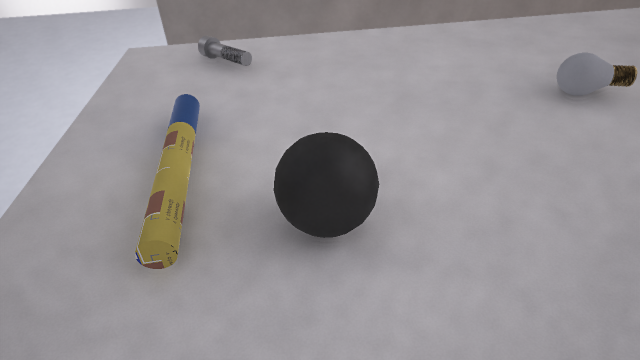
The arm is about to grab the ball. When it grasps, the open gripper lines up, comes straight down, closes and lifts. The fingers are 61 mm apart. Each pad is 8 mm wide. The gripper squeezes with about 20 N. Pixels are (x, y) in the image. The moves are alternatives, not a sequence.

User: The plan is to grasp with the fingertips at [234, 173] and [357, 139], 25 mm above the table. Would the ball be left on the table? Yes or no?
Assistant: Yes

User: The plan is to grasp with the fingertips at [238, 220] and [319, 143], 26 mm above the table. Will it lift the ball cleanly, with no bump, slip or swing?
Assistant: No

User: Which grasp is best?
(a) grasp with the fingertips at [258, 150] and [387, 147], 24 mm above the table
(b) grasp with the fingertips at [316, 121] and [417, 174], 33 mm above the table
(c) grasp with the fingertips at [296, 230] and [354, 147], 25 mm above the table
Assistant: (c)

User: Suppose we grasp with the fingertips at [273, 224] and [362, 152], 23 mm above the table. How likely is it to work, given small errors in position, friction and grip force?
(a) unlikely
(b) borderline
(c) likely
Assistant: c
